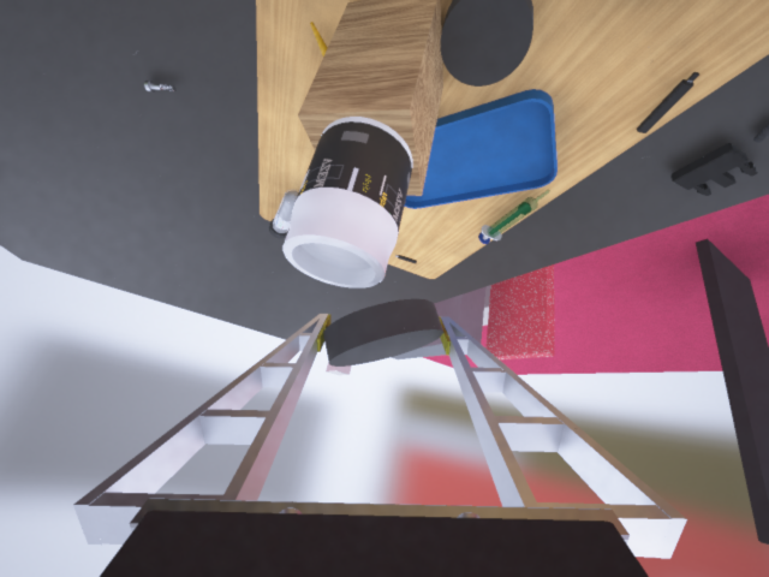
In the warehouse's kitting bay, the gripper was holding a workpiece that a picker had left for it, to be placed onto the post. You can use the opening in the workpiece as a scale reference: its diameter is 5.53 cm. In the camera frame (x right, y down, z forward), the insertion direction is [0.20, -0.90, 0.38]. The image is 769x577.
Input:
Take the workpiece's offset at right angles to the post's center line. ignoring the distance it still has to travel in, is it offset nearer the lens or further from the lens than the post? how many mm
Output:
further from the lens, 4.9 mm

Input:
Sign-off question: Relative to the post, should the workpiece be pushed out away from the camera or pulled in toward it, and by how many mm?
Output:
In toward the camera, 4.9 mm

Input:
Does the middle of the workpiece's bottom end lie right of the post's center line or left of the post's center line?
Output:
Right

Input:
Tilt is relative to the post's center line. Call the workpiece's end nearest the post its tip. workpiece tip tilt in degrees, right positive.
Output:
-26

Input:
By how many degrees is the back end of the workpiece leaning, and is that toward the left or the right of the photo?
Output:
26°, toward the right.
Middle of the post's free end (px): (333, 266)
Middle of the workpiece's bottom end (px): (379, 321)
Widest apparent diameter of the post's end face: 102 px
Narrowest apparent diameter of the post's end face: 41 px
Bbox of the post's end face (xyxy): [284, 238, 382, 287]
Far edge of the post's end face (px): (332, 284)
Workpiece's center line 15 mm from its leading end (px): (387, 349)
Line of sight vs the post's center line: 66°
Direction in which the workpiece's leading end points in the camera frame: [-0.25, -0.90, 0.35]
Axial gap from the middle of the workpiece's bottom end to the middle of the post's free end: 21.7 mm
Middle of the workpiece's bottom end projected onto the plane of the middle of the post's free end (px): (388, 284)
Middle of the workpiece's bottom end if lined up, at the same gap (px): (322, 304)
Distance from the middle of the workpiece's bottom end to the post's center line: 31.0 mm
